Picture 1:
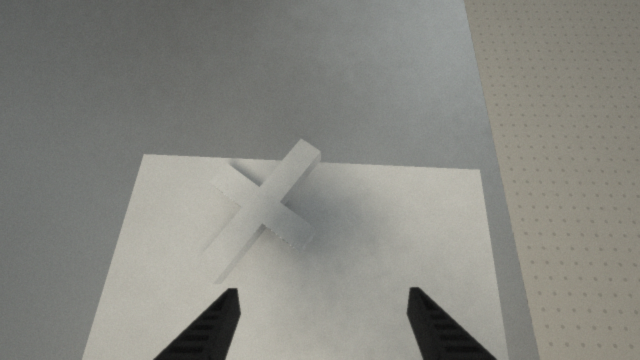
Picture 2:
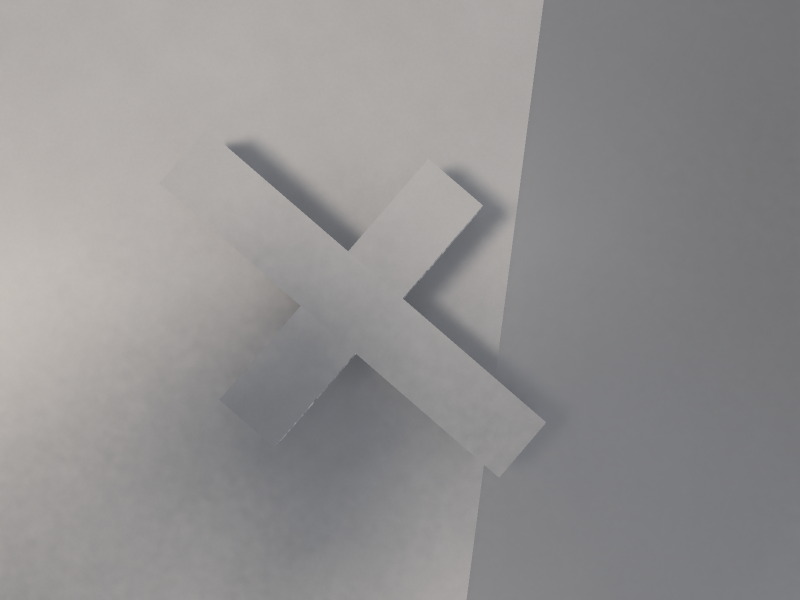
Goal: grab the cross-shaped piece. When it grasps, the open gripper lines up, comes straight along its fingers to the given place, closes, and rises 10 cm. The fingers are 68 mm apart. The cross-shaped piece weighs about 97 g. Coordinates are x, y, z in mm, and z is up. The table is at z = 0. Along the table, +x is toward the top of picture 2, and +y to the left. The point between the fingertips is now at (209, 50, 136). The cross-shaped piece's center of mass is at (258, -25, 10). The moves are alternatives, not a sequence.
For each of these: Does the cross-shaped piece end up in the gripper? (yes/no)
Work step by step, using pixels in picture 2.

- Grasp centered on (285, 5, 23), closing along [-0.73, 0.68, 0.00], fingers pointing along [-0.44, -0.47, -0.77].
Open fingertips: (184, 295) and (328, 142)
Their height above the table: 23 mm
Way in: clear.
The fingers overlap it by 3 mm from their tips.
Width at the pads: 23 mm
Once gripped, the pads press on it head-on.
Weight: about 97 g
Center of mass: (353, 303)
The pads can hold that.
Answer: yes

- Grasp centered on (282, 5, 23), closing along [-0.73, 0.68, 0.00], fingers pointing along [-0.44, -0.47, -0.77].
Open fingertips: (184, 305) and (329, 151)
Their height above the table: 23 mm
Way in: clear.
The fingers overlap it by 1 mm from their tips.
Width at the pads: 23 mm
Once gripped, the pads press on it about 5° from head-on.
Weight: about 97 g
Center of mass: (353, 303)
The pads can hold that.
Answer: yes

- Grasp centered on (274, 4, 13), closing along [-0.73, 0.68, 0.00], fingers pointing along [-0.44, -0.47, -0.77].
Open fingertips: (196, 328) and (335, 180)
Their height above the table: 13 mm
Way in: clear.
The fingers overlap it by 15 mm from their tips.
Width at the pads: 24 mm
Once gripped, the pads press on it head-on.
Weight: about 97 g
Center of mass: (353, 303)
The pads can hold that.
Answer: yes

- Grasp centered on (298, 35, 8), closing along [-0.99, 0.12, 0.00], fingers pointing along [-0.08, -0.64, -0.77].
Open fingertips: (166, 285) and (191, 90)
Their height above the table: 8 mm
Way in: clear.
The fingers overlap it by 11 mm from their tips.
They only catch its edge, so the first finger pushes it aside.
Answer: no

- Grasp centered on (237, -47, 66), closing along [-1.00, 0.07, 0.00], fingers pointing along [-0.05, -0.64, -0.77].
Open fingertips: (414, 508) and (433, 248)
Their height above the table: 66 mm
Way in: clear.
Between the pads: nothing. They close 54 mm short of it.
Answer: no

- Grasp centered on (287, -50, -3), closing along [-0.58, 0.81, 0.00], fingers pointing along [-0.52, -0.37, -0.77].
Open fingertips: (347, 277) and (501, 168)
Their height above the table: -3 mm
Way in: a finger hits the cross-shaped piece at (286, 207).
Answer: no
